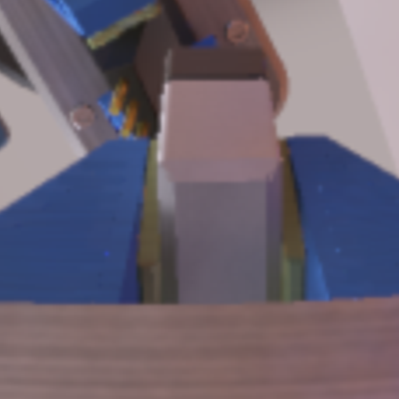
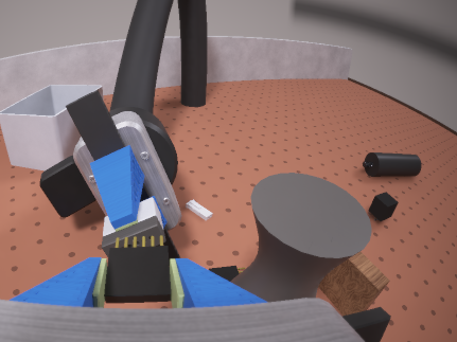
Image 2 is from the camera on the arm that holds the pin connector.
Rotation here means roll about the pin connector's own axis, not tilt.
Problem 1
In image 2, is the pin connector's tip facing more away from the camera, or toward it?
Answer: away

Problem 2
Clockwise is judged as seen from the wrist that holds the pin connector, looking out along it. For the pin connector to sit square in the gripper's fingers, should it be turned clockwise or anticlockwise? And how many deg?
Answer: 5° clockwise

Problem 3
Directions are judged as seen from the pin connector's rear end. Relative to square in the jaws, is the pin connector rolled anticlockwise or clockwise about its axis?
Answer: anticlockwise

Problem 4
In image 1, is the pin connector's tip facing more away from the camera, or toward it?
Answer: toward
